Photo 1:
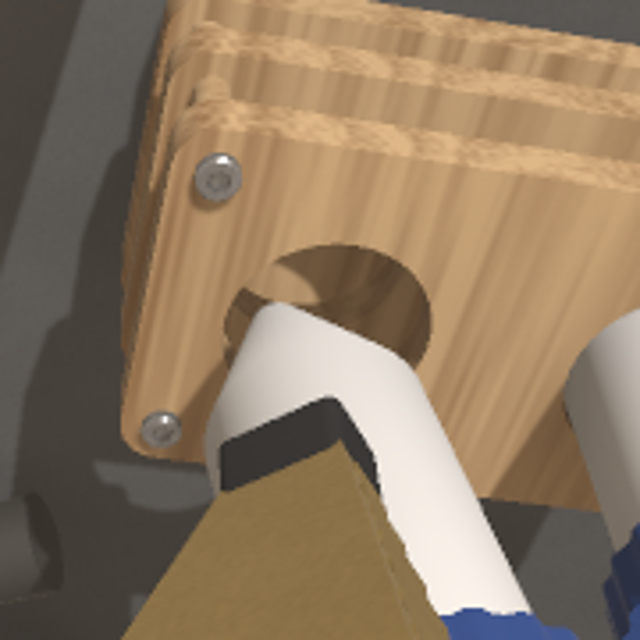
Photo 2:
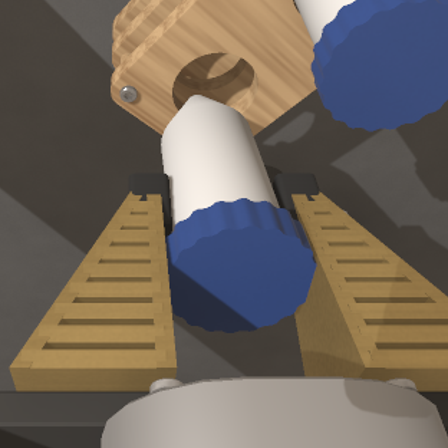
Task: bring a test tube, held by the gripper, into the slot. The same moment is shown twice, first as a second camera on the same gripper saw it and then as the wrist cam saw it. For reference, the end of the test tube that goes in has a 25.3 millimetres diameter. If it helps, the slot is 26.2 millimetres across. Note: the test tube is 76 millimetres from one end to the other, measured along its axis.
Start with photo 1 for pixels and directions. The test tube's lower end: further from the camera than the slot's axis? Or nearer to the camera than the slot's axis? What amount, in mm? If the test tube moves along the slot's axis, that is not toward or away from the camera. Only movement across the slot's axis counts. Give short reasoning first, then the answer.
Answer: Photo 1: tip at [275, 325], slot at [326, 335]
Photo 2: tip at [196, 103], slot at [214, 90]
Let g be the gap along the axis, d the offset away from photo 1's camera, and s the offset to the right in photo 1
s ≈ -6.0 mm
In photo 1 it looks -2.4 mm out along the axis: 0.6 g + 0.8 d + 0.02 s = -2.4
In photo 2 it looks -6.2 mm across the axis (right is positive): 0.82 d + 0.58 s = -6.2
Solving: g = 0.6 mm, d = -3.3 mm
Answer: 3.3 mm nearer
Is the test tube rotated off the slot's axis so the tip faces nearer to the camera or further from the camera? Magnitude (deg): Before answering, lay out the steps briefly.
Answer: If it were straight, the test tube would be seen about 36° from end-on
It's seen about 34° from end-on
Its tail end leans 36 - 34 = 2° nearer to the camera, so its tip points further from the camera
Answer: 2° further
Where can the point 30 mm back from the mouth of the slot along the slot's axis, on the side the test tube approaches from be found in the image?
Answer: [352, 497]
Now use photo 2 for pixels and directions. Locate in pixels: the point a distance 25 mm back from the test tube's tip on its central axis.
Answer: [207, 147]
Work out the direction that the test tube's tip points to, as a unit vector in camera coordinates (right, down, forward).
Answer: [-0.01, -0.63, 0.78]
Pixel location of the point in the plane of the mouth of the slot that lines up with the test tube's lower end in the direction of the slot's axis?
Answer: [196, 102]
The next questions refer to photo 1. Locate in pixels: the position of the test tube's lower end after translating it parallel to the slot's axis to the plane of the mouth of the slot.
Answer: [275, 322]
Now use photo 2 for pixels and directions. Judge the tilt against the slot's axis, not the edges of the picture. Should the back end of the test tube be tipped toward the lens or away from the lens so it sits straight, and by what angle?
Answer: Away from the lens, 7°
